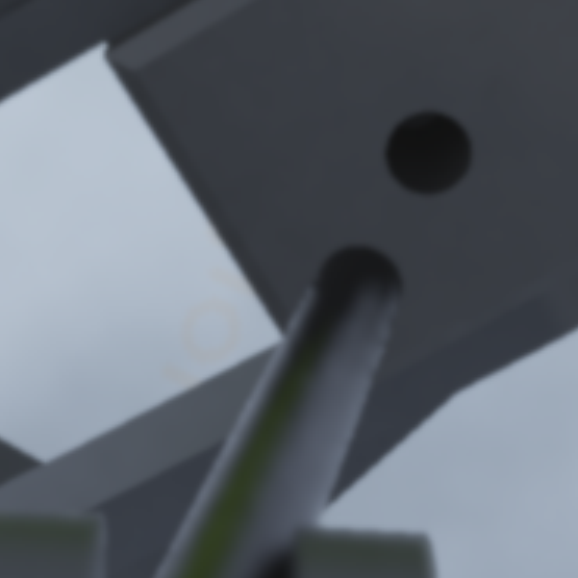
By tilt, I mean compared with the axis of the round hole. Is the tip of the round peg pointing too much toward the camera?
No
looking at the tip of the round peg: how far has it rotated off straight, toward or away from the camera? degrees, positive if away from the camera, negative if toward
+5°
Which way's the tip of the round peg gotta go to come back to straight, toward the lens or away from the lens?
Toward
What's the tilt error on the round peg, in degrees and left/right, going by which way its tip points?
10° right
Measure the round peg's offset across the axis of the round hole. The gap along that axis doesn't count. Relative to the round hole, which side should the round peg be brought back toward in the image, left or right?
Right
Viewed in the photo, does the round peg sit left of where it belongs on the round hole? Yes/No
Yes
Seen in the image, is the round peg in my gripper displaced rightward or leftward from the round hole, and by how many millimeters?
Leftward, 4.9 mm
